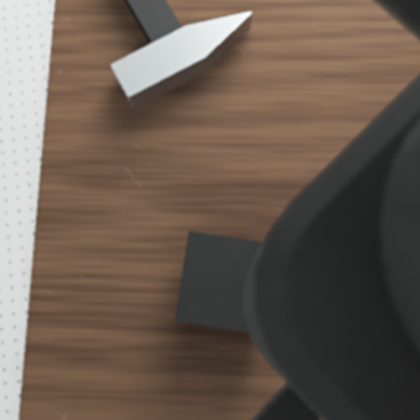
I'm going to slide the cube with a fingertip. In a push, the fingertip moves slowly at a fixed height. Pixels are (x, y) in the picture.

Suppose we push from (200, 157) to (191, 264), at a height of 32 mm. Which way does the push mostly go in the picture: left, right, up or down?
down

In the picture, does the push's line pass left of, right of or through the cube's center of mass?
Left of it

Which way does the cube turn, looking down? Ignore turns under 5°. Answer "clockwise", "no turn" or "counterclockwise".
counterclockwise
